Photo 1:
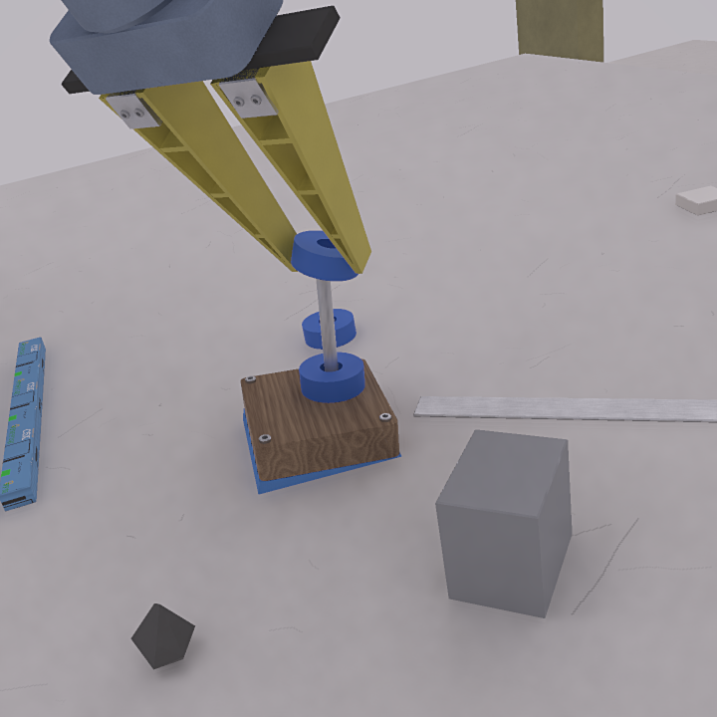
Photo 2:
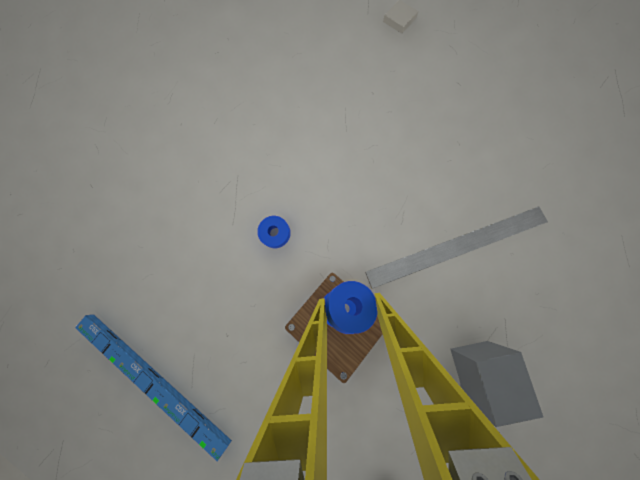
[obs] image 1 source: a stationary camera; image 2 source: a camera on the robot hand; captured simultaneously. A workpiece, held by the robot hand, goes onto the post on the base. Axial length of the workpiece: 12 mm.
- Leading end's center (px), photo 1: (325, 266)
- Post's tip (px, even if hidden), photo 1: (322, 274)
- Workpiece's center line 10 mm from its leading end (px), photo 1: (328, 248)
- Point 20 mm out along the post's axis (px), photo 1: (319, 235)
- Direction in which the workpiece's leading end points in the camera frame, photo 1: [-0.16, 0.86, 0.47]
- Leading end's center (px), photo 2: (347, 308)
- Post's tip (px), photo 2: (344, 308)
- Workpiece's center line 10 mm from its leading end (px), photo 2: (352, 306)
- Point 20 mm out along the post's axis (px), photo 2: (347, 308)
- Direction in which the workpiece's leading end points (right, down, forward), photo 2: [-0.21, 0.36, 0.91]
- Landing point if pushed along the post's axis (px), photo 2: (347, 308)
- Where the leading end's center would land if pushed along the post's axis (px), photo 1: (325, 275)

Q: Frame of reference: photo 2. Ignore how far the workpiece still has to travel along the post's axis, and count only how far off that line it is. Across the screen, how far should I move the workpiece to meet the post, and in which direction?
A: 1.9 mm to the left

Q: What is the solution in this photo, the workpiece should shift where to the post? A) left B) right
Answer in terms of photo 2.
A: A

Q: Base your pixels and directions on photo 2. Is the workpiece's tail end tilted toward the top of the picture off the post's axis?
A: Yes

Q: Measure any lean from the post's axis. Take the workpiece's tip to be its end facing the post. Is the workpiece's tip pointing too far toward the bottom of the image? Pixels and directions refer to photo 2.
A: Yes

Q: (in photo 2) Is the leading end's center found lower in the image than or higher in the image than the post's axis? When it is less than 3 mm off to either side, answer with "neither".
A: neither

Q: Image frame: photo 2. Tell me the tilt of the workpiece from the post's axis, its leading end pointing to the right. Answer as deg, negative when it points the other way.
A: -11.9

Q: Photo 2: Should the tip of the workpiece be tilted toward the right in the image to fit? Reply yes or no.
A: yes

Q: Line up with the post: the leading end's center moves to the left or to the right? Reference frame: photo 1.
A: Left

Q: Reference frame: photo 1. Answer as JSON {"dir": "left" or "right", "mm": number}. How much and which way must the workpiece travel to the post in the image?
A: {"dir": "left", "mm": 1.6}
